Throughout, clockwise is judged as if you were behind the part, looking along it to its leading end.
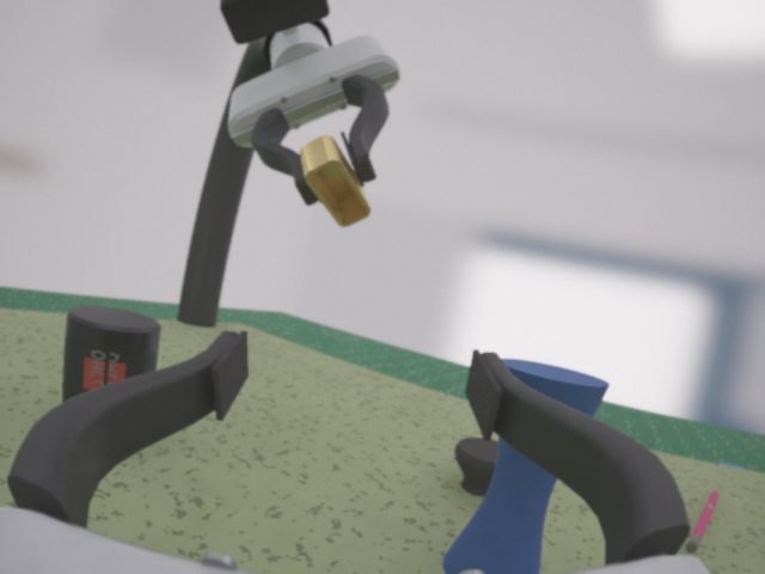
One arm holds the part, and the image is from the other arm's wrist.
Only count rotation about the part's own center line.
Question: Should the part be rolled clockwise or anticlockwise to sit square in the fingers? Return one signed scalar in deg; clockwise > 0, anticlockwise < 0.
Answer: -7
